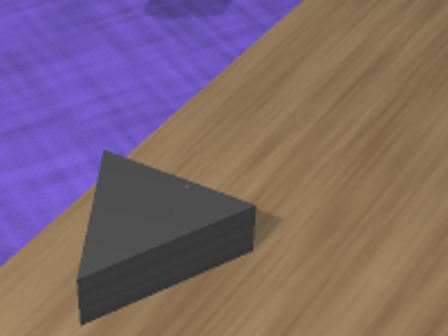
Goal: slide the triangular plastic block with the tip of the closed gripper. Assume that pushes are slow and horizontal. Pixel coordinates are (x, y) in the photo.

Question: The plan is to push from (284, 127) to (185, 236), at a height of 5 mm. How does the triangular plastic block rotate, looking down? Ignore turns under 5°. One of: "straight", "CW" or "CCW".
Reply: CW
